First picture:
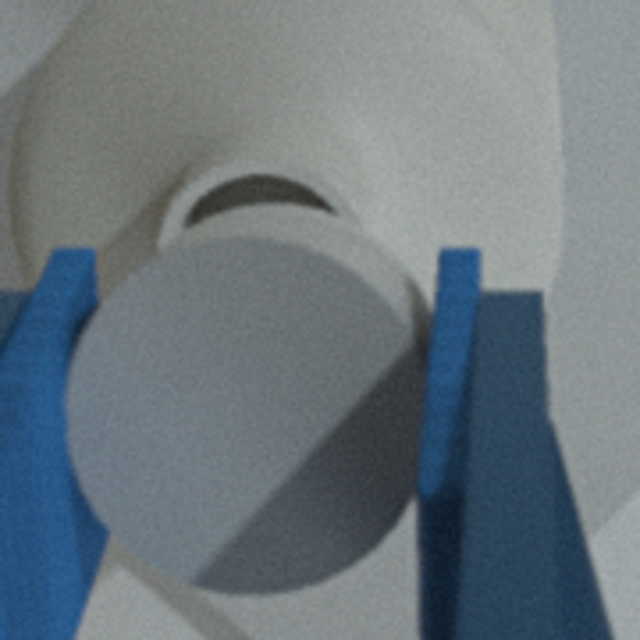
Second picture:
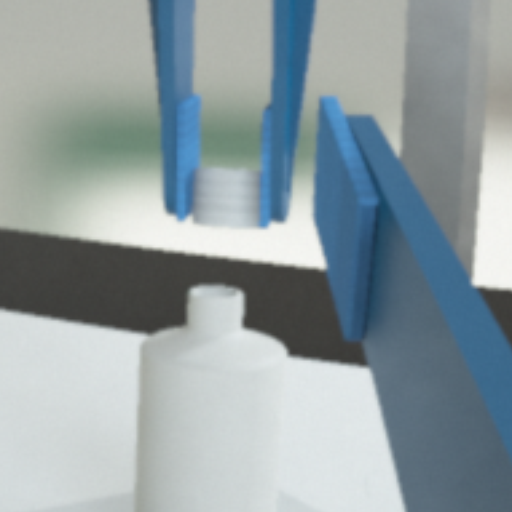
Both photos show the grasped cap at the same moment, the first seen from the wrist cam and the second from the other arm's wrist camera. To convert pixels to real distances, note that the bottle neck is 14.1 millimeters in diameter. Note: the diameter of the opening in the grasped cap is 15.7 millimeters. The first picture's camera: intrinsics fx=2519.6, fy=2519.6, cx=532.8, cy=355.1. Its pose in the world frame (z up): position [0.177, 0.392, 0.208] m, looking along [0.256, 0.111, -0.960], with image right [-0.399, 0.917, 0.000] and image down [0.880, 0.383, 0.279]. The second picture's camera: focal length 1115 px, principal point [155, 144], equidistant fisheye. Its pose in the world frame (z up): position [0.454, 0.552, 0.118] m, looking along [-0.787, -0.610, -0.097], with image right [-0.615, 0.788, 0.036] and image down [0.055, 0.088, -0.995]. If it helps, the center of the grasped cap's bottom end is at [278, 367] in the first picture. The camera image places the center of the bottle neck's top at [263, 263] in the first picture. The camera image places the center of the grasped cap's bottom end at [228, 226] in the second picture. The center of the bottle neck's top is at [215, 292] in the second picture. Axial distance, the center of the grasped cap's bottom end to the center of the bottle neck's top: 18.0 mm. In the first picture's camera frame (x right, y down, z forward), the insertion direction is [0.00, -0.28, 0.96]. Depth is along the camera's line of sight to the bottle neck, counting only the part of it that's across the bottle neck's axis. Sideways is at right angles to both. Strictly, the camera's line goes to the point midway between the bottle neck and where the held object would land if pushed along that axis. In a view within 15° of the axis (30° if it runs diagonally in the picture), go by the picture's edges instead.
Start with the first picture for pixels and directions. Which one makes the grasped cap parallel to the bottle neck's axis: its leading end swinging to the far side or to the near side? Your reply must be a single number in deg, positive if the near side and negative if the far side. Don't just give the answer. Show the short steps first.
If it were straight, the grasped cap would be seen about 17° from end-on
It's seen about 12° from end-on
Its back end leans 17 - 12 = 5° to the near side, so its leading end points to the far side
So: 5
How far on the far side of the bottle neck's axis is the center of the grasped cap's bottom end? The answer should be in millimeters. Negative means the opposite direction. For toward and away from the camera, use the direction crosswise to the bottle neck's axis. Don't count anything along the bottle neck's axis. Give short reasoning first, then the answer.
The first picture: leading end at [278, 367], bottle neck at [263, 263]
The second picture: leading end at [228, 226], bottle neck at [215, 292]
Let g be the gap along the axis, d the offset away from the first picture's camera, and s the offset to the right in the first picture
s ≈ 3.1 mm
In the first picture it looks 5.2 mm out along the axis: 0.26 g + 0.96 d - 0.03 s = 5.2
In the second picture it looks 17.1 mm out along the axis: 0.97 g - 0.19 d - 0.12 s = 17.1
Solving: g = 18.1 mm, d = 0.6 mm
So: 0.6
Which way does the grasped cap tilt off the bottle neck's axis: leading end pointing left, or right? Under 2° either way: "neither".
right
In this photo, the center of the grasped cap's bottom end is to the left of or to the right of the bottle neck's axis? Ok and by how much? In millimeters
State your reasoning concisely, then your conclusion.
Leading end at [278, 367], bottle neck at [263, 263]
Gap along the axis ≈ 18.0 mm
Pushed straight on, it lands at [306, 287]
Its miss has a component of 48.6 px right
Scale that way ≈ 15.75 px/mm
Offset = 48.6 / 15.75 = 3.1 mm
So: 3.1 mm right
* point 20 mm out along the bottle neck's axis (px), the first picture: [226, 350]
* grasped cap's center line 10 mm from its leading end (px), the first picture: [258, 401]
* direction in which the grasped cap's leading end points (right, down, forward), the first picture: [0.01, -0.17, 0.98]
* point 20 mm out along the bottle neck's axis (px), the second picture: [219, 216]
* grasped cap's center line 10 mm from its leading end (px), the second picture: [230, 187]
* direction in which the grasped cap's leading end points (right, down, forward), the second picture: [-0.06, 1.00, -0.01]
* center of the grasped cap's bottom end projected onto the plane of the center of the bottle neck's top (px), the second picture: [224, 294]
